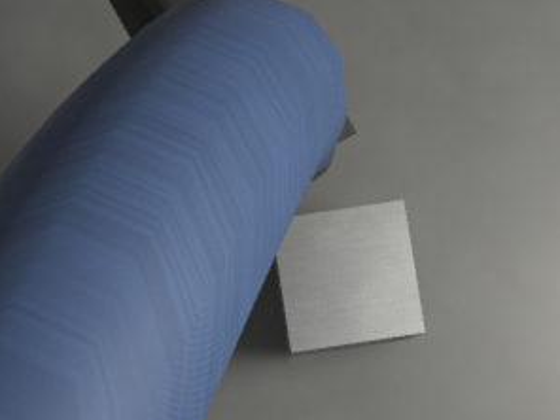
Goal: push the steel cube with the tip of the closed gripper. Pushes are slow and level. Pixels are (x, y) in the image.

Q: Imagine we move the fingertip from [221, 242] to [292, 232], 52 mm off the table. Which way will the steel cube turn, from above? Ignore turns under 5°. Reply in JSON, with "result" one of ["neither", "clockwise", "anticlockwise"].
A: {"result": "clockwise"}
